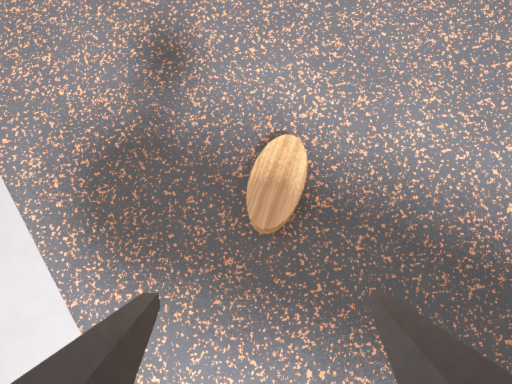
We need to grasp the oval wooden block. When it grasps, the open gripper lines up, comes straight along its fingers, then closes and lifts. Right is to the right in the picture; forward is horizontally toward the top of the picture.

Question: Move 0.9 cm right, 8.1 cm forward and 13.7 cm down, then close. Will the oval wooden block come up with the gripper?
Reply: Yes

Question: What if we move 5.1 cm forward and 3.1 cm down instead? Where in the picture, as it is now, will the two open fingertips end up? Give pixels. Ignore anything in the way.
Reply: [185, 186] and [342, 184]

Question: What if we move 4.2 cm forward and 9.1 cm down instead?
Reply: [204, 226] and [323, 226]

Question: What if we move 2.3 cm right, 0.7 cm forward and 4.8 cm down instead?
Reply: [234, 282] and [387, 281]

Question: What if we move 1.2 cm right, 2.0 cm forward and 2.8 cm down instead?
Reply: [207, 251] and [375, 250]

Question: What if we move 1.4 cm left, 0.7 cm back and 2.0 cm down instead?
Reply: [138, 317] and [322, 316]

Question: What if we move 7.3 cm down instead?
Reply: [196, 295] and [332, 295]

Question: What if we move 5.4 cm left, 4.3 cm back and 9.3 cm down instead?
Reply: [107, 371] and [235, 371]
